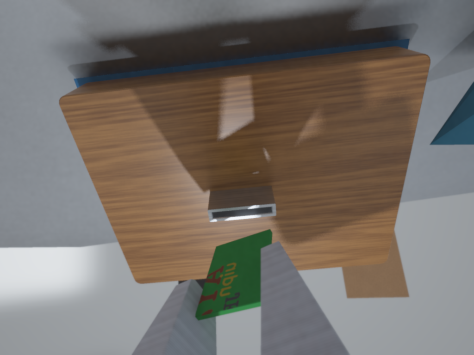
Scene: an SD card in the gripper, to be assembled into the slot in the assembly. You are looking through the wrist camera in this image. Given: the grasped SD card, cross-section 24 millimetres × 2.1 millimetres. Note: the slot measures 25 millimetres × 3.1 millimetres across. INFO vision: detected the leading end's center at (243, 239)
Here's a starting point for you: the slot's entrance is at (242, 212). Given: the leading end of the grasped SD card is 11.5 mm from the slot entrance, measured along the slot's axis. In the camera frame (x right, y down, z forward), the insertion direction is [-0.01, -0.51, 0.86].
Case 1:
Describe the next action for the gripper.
Swing the SD card's tail end 9° to the right and 2° further from the camera, pivoting on its leading end. Turn it 23° clockwise, as seen from its tail end. Move the SD card 4.1 mm nearer to the camera. Then push it straight in.
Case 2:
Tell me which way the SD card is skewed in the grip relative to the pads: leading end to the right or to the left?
right
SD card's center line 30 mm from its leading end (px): (230, 305)
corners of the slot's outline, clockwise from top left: (211, 212), (271, 207), (272, 213), (212, 218)
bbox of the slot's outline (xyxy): [211, 207, 272, 218]
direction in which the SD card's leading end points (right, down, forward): [0.15, -0.48, 0.86]
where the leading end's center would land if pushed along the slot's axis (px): (242, 220)
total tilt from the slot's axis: 9°
